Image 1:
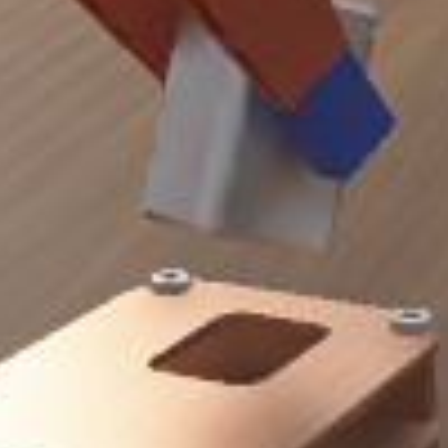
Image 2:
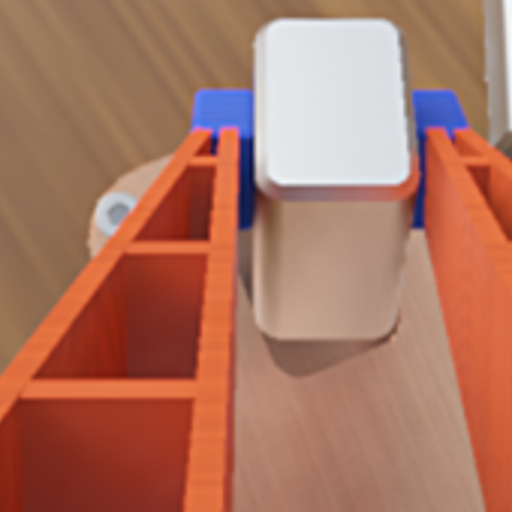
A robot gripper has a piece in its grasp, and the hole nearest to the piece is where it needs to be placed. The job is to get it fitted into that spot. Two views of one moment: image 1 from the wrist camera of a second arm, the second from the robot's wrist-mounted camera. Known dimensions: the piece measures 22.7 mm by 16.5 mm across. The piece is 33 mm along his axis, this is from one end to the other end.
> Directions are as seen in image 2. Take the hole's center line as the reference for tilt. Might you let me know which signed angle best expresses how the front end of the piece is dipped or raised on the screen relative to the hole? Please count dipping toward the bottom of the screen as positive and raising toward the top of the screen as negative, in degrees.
+20°
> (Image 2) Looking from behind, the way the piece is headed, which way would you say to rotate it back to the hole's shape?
Counterclockwise.
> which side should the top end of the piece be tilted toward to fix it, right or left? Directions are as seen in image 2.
right
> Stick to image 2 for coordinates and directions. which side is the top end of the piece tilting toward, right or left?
left
